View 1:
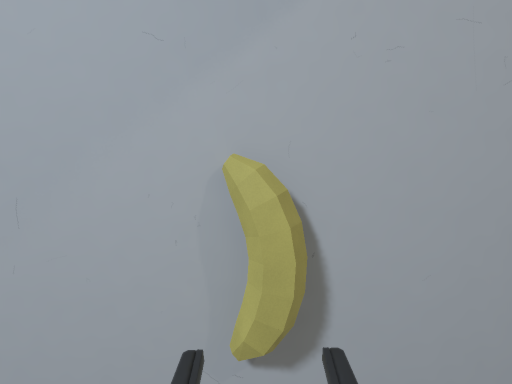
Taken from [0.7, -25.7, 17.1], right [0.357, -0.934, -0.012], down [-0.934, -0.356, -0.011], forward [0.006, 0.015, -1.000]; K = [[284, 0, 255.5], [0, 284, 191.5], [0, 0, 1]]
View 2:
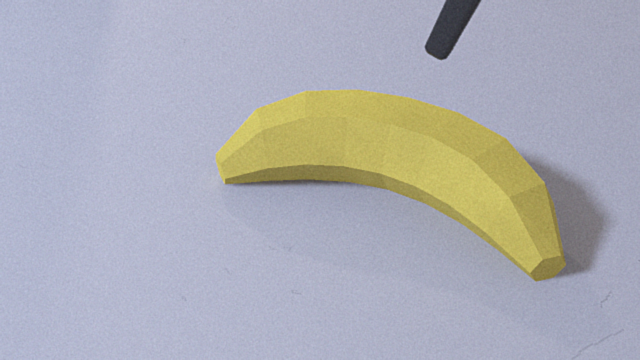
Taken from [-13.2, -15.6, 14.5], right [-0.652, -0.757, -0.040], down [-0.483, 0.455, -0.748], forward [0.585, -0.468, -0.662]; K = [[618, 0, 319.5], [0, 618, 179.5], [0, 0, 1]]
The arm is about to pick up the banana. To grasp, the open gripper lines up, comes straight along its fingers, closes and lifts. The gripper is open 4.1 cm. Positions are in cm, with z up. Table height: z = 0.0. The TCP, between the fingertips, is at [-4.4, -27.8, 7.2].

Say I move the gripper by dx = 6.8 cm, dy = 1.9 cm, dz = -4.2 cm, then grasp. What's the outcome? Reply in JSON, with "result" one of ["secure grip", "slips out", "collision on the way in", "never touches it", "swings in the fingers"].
{"result": "never touches it"}

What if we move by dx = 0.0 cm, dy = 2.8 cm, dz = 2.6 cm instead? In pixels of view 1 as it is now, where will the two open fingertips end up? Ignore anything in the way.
[85, 371] and [243, 369]

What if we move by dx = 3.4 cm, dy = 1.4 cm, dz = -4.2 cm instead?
[219, 233] and [301, 231]

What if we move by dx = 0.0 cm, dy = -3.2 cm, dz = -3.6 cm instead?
[282, 336] and [368, 334]
